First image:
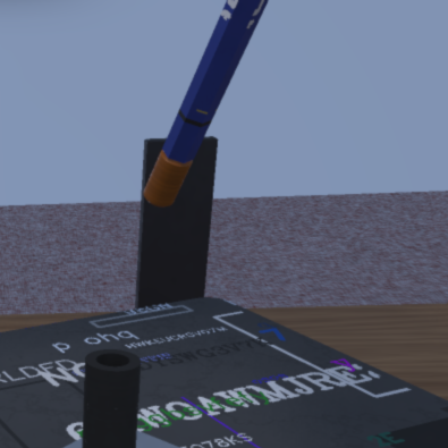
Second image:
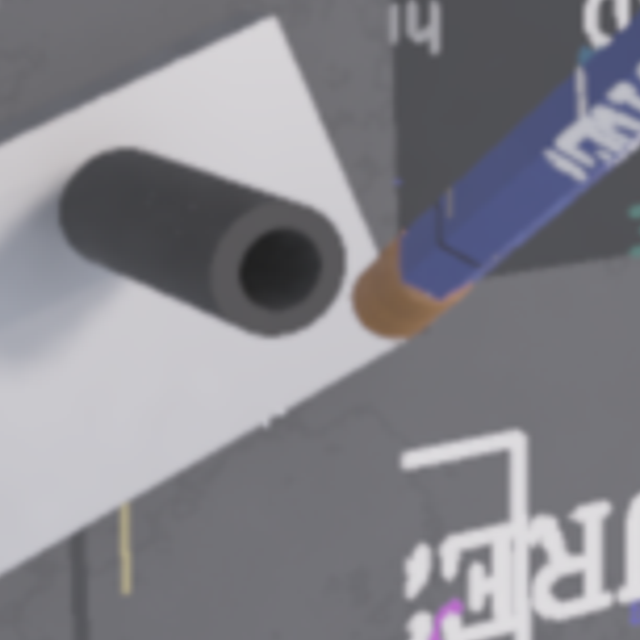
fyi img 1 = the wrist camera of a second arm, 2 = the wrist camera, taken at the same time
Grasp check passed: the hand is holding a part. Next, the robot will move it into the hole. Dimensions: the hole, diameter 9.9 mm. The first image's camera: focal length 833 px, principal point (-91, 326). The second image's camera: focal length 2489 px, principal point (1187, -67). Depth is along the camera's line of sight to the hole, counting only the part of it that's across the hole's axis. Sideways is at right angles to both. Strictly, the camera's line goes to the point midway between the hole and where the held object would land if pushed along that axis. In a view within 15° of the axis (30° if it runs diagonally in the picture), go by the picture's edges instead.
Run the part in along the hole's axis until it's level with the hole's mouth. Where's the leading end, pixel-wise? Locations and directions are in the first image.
(146, 362)

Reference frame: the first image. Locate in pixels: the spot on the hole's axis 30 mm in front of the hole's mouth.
(117, 263)

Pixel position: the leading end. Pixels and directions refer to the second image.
(389, 301)

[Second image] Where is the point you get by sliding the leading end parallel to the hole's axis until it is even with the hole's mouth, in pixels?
(209, 232)

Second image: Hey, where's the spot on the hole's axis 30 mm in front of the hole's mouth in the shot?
(389, 312)

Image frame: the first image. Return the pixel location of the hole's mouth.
(112, 359)

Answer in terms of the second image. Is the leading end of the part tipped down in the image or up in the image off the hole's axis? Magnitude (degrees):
down, 21°

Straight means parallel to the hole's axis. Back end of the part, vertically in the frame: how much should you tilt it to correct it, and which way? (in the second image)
21°, down

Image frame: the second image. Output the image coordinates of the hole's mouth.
(280, 269)

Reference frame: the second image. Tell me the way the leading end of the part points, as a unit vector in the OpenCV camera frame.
[-0.55, 0.39, 0.74]

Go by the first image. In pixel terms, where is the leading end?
(157, 199)

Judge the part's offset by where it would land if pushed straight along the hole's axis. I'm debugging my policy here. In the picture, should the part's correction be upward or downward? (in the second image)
Downward

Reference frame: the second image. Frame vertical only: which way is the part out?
Toward the top

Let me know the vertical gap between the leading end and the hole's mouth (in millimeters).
48.5 mm

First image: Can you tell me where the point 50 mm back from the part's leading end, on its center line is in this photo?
(235, 26)

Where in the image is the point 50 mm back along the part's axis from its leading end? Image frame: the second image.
(572, 139)

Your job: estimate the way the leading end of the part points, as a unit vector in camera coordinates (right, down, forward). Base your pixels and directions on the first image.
[-0.16, 0.70, 0.70]

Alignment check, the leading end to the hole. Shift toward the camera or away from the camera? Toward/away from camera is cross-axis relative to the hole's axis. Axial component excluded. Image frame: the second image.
away

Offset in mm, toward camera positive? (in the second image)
9.7 mm

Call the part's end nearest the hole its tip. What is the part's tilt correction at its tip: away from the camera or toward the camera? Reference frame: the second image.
The tip needs 16° toward the camera.

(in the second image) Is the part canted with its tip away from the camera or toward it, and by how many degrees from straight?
Tip away from the camera, 16°

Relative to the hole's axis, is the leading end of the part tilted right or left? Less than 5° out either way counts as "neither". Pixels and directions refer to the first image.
left

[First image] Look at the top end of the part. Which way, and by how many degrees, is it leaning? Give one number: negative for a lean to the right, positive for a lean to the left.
-17°
